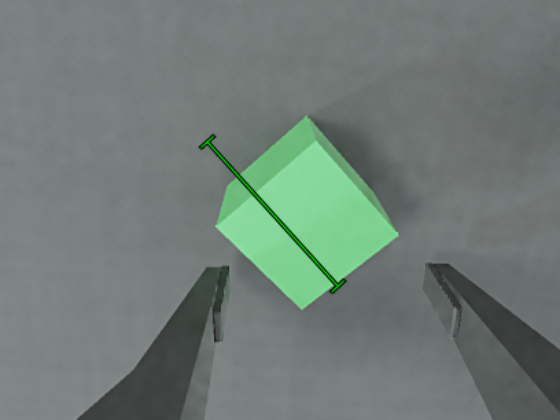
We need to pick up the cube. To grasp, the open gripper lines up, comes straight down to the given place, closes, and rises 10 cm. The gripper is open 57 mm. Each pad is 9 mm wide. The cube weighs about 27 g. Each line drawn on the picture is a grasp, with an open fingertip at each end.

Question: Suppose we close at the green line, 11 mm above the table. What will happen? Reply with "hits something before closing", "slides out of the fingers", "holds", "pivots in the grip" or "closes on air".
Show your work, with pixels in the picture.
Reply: Open fingertips: [207, 141] and [338, 286]
Way in: clear.
The fingers overlap it by 20 mm from their tips.
Width at the pads: 30 mm
Once gripped, the pads press on it head-on.
Weight: about 27 g
Center of mass: [304, 207], 9 mm horizontally from the middle of where it's gripped
The pads can hold that.
Answer: holds
